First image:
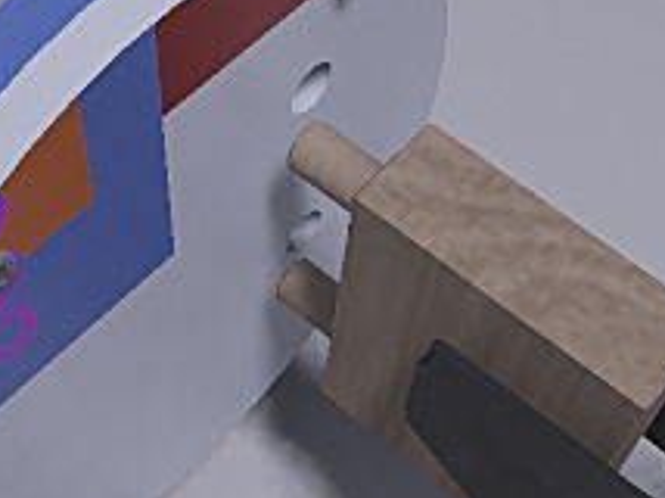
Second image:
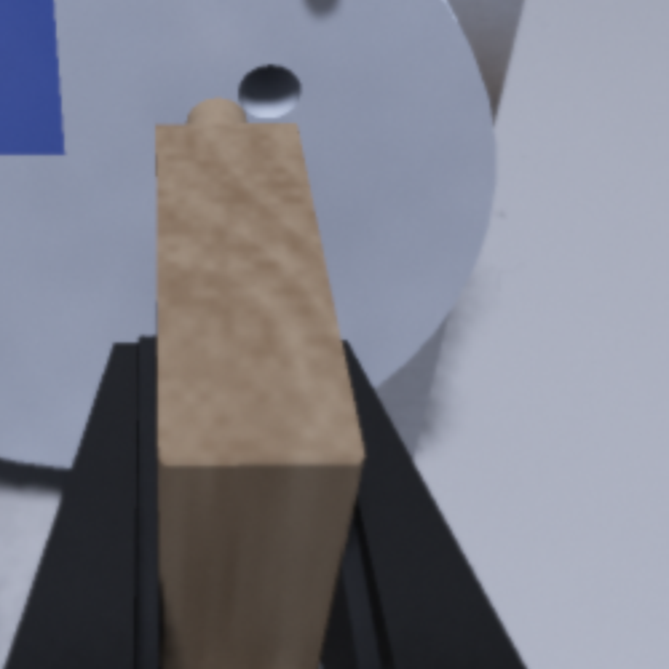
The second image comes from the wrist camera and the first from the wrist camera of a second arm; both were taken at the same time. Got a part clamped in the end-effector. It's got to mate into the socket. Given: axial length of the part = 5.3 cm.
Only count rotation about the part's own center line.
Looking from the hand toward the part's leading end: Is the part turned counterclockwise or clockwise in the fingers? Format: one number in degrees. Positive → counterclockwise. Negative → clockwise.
0.0
